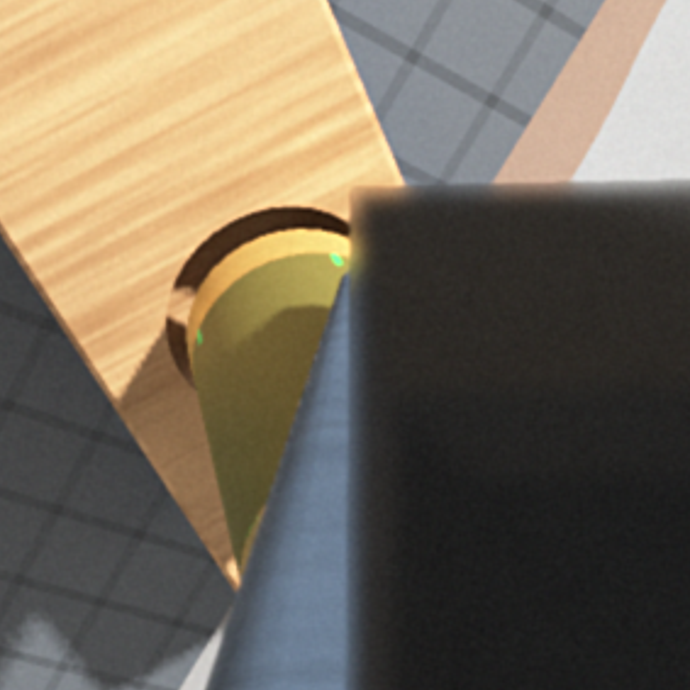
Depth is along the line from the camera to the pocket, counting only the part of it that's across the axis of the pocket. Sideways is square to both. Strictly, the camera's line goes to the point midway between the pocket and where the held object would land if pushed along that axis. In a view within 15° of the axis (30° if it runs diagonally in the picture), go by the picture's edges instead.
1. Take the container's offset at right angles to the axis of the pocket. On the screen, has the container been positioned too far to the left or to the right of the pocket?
It has been positioned too far to the right.
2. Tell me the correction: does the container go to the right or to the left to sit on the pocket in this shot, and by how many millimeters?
To the left, 0.8 millimeters
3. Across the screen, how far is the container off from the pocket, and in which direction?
0.8 mm to the right
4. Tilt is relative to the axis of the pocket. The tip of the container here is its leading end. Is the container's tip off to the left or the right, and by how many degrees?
The right, 3°
